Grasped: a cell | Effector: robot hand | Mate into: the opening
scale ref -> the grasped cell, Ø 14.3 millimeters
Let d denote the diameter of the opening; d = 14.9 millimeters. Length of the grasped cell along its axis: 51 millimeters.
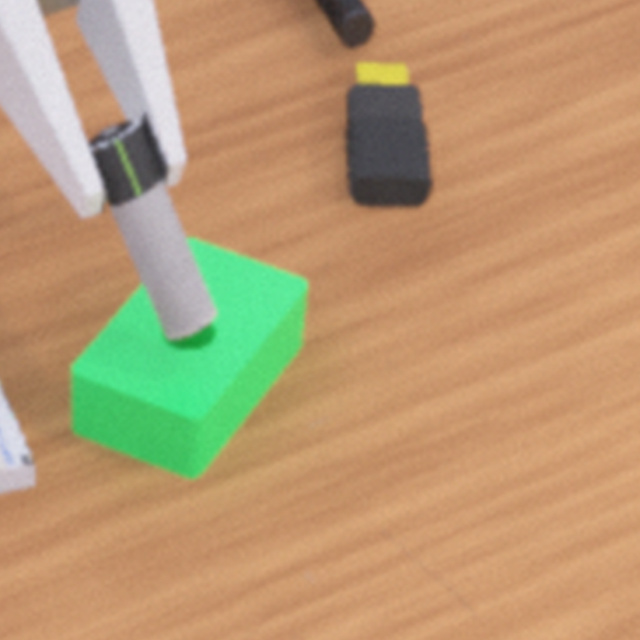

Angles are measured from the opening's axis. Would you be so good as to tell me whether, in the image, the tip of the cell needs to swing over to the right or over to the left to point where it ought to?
It needs to swing 26° over to the left.
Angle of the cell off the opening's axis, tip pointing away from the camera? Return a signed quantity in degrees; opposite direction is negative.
-19
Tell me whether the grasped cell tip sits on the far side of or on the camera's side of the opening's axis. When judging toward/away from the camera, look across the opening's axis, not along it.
camera's side
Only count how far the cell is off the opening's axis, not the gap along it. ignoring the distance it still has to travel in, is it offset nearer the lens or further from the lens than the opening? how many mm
nearer the lens, 12.8 mm
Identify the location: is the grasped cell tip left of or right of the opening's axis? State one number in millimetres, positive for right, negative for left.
+0.8
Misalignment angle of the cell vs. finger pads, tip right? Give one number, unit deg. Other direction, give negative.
+9
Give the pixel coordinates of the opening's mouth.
(188, 332)
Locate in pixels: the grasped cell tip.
(191, 325)
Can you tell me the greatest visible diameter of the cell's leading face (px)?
57
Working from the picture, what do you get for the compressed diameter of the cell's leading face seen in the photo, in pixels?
16
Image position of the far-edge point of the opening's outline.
(188, 313)
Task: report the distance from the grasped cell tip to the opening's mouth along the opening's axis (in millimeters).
11.9
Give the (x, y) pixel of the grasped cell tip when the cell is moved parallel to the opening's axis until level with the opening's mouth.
(189, 364)
